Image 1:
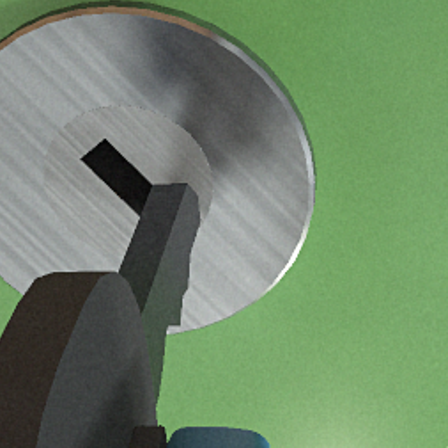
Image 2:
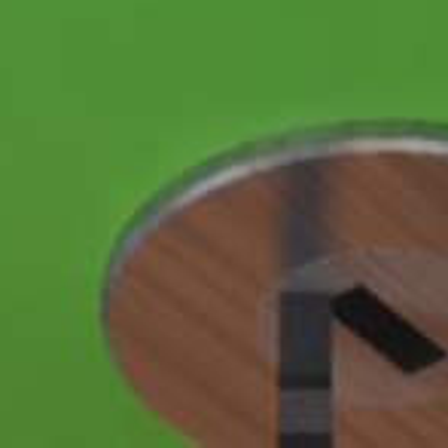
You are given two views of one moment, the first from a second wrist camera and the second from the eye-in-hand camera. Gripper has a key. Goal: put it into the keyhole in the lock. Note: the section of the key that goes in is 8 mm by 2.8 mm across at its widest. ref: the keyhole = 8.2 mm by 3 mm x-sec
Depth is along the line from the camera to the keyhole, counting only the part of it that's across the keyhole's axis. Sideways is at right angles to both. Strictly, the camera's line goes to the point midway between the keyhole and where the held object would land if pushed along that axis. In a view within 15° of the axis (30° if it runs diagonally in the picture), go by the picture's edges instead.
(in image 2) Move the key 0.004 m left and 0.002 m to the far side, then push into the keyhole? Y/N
No. That move goes the wrong way. Roll the key 38° counterclockwise, as seen from its back end. Move the key 0.004 m right and 0.002 m to the far side. Then guide it straight in.
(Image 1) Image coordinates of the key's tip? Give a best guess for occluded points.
(182, 208)
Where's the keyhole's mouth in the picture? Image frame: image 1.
(128, 182)
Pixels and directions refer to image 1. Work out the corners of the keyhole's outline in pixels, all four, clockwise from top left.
(79, 158), (105, 137), (175, 206), (150, 226)
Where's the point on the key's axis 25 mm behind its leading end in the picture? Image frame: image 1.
(114, 408)
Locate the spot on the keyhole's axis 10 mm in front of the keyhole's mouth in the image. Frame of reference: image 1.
(99, 249)
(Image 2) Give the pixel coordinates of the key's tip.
(305, 304)
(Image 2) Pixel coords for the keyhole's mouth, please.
(384, 329)
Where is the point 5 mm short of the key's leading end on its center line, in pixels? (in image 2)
(305, 388)
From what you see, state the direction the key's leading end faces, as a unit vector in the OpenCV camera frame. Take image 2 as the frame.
[0.00, -0.63, 0.78]
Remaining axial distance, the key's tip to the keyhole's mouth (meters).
0.000 m
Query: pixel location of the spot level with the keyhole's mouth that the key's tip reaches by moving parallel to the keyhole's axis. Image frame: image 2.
(305, 302)
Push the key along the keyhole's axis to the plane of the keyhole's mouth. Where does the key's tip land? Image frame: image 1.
(183, 207)
